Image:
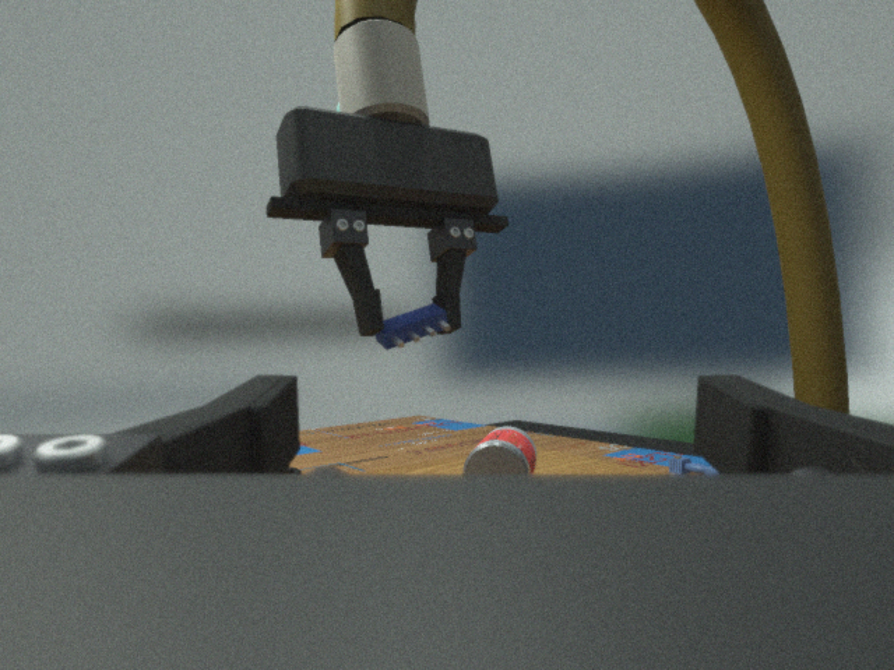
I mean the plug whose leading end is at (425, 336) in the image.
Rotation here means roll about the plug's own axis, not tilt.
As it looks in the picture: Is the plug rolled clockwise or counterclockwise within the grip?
counterclockwise
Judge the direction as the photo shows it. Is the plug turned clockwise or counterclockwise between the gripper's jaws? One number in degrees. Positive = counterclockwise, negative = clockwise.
19
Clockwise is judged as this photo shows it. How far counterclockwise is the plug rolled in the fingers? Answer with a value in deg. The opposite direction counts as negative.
19
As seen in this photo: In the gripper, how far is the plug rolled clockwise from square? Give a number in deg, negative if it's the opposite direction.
-19
